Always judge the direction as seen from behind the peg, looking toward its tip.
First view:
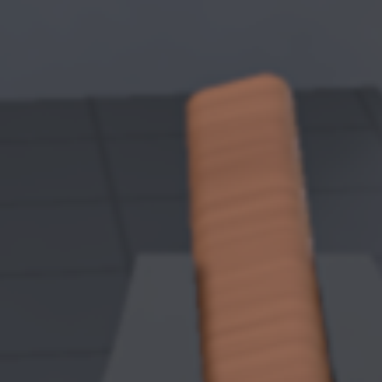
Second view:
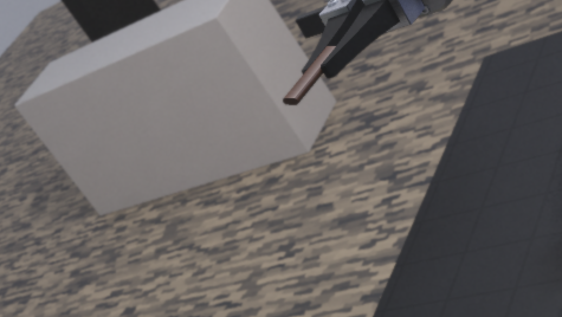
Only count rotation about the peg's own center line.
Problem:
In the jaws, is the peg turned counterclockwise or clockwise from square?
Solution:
Counterclockwise
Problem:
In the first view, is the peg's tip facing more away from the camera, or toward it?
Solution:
Away
